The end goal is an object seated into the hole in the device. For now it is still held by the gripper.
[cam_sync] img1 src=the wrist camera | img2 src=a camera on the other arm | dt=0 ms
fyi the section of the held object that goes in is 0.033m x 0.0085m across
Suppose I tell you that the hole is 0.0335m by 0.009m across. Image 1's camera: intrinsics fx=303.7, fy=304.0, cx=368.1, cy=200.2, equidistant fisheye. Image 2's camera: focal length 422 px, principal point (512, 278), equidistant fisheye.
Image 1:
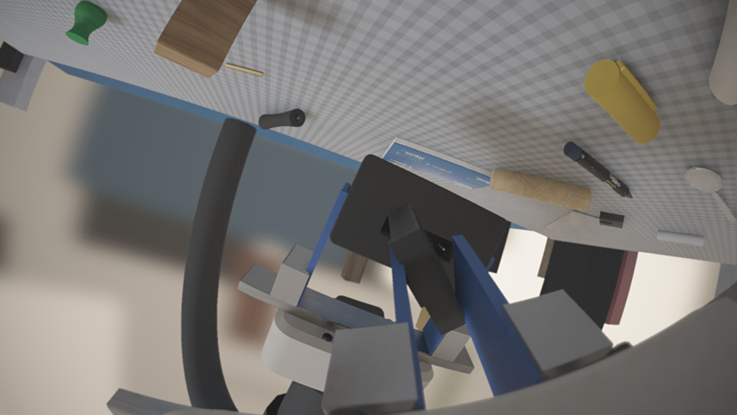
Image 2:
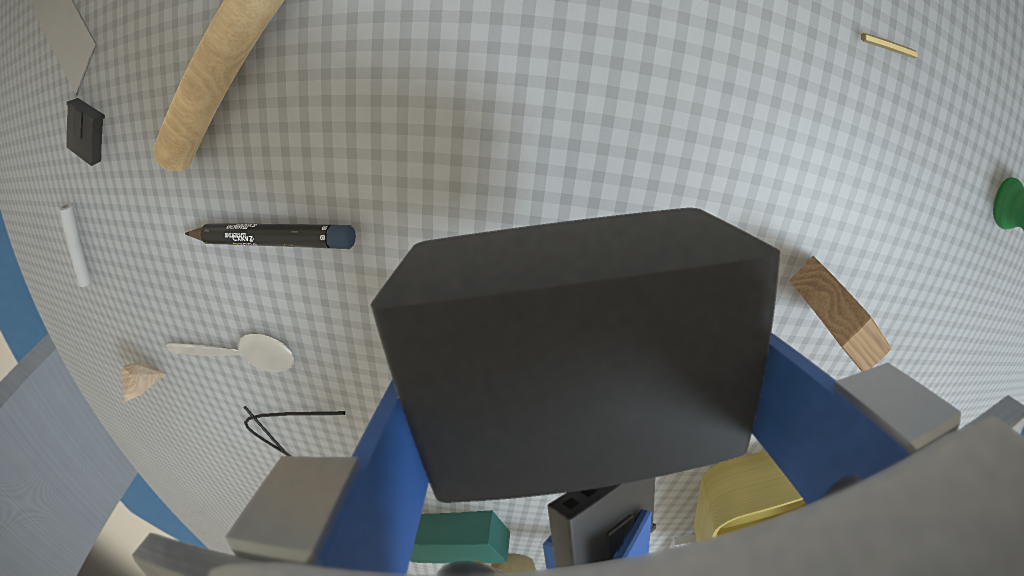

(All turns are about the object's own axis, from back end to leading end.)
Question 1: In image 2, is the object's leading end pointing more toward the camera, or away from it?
Toward
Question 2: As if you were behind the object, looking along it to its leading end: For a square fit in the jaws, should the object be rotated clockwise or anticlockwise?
Clockwise
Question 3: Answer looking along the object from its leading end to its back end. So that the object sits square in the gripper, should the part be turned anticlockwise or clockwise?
Anticlockwise
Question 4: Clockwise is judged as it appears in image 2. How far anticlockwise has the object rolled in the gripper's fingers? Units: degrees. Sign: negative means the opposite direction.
-20.0
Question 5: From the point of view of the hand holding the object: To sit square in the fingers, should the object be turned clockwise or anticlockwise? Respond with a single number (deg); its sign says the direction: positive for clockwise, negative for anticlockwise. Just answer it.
20.0
